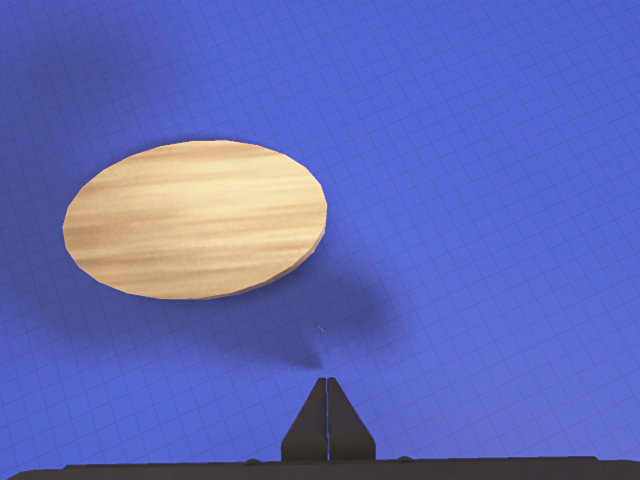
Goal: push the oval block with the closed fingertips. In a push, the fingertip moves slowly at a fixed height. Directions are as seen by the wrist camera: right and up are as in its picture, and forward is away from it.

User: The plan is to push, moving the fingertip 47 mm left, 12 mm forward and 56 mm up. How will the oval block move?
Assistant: It slides along with almost no turn.
